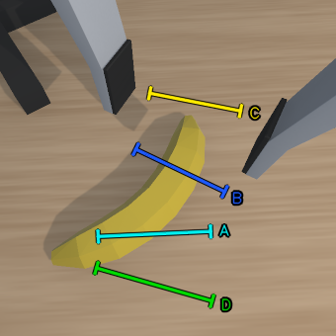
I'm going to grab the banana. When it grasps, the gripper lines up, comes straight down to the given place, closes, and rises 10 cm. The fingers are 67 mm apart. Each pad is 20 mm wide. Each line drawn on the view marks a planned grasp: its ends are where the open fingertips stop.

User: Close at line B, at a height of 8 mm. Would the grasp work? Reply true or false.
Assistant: true
